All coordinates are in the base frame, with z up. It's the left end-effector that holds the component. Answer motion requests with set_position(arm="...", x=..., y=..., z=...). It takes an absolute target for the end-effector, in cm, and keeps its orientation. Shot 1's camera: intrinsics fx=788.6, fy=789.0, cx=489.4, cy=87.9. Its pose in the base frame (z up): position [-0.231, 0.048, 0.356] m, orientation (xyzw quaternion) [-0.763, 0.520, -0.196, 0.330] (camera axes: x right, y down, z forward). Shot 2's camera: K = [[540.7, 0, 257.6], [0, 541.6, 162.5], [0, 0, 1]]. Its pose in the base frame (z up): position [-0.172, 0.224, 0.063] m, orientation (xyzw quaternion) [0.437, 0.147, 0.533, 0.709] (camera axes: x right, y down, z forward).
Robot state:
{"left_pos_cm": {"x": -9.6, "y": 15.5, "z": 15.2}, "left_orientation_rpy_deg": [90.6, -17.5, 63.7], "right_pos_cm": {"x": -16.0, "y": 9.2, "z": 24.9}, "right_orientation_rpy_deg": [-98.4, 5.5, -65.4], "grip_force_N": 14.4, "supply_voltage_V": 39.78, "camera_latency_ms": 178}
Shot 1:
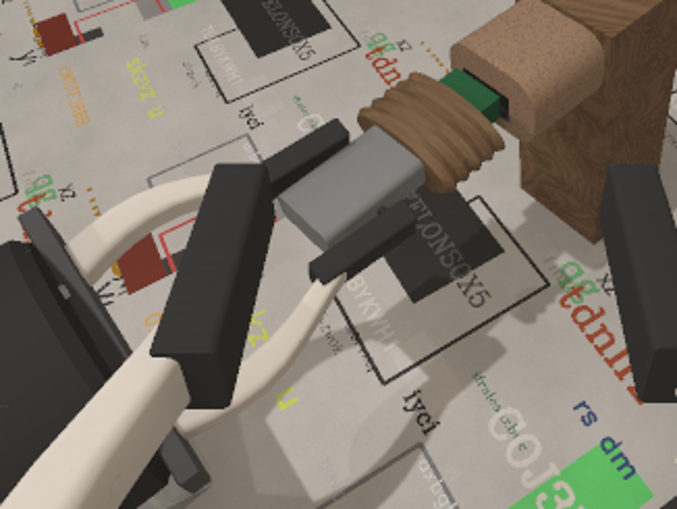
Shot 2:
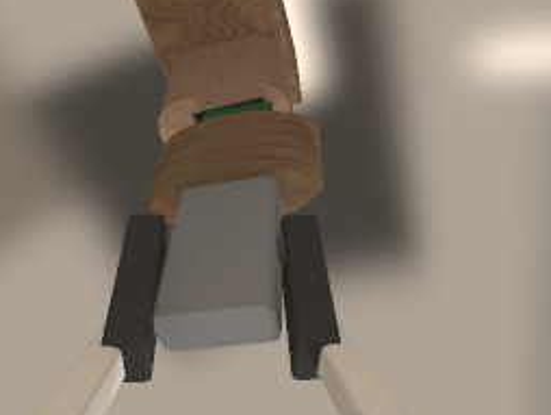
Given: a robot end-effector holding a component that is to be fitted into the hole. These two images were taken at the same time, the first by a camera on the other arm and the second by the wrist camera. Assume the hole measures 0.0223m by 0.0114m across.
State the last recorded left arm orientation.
[90.6, -17.5, 63.7]
